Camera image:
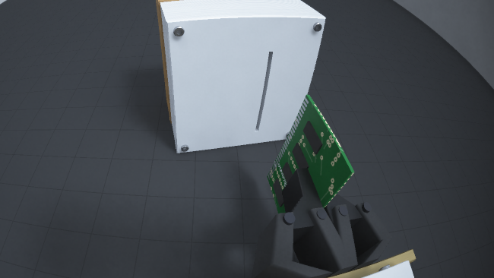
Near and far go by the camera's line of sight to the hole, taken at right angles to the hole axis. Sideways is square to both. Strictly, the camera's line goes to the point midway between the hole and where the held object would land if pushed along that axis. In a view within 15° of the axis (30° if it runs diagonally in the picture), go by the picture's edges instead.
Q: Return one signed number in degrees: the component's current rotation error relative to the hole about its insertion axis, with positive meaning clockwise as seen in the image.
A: 7.2

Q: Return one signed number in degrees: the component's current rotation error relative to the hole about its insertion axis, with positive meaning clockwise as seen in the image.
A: 7.2

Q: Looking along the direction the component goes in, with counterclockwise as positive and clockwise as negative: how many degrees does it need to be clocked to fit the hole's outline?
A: 7.2°

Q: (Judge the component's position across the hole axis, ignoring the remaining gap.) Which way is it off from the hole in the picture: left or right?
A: Left

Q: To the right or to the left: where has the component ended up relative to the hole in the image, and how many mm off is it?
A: To the left, 1.2 mm

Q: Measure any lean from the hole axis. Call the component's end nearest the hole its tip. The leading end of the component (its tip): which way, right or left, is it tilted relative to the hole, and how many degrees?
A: Right, 2.3°

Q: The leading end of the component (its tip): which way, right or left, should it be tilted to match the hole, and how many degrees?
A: Left, 2.3°
